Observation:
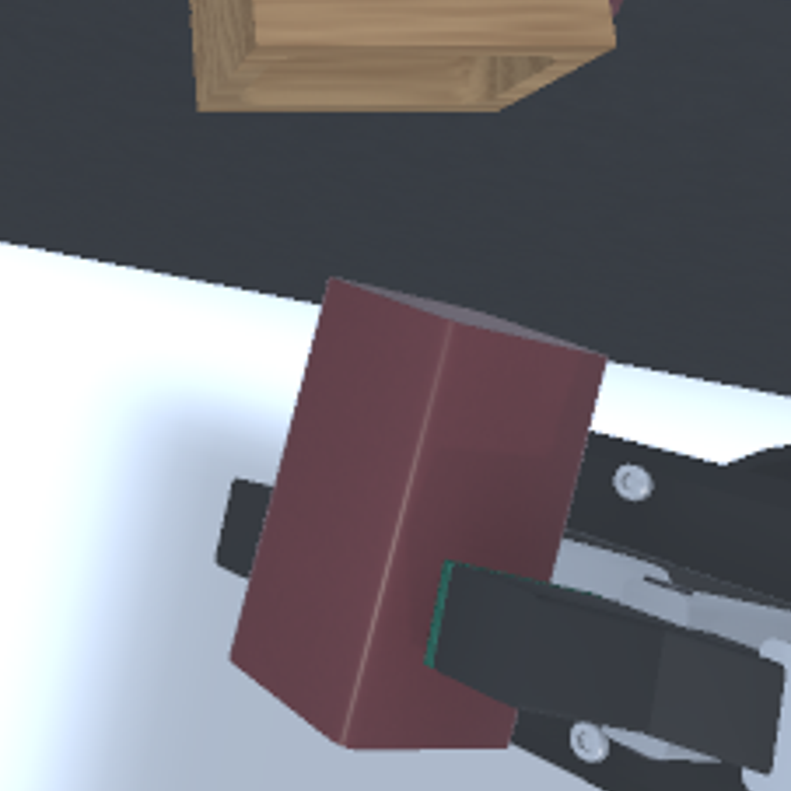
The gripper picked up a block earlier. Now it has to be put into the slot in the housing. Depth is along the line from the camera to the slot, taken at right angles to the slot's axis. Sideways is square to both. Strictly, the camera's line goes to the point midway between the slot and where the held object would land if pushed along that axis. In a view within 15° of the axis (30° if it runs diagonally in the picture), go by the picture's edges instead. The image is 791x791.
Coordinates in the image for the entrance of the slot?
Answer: (388,81)
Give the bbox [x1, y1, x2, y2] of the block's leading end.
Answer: [321, 273, 616, 358]
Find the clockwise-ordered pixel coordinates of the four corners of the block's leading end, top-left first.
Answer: (321,273), (477,311), (616,358), (454,321)
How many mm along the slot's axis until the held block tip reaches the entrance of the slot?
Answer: 27 mm
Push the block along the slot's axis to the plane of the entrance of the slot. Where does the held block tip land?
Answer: (436,80)
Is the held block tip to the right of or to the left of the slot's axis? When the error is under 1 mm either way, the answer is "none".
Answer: right
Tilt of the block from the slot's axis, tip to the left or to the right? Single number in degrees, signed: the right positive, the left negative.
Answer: 20
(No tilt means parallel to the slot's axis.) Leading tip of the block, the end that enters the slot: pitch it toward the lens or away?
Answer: Away
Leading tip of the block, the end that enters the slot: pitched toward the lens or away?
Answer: Toward the lens
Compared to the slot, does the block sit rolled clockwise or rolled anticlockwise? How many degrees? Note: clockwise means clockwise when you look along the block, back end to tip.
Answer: 30° clockwise
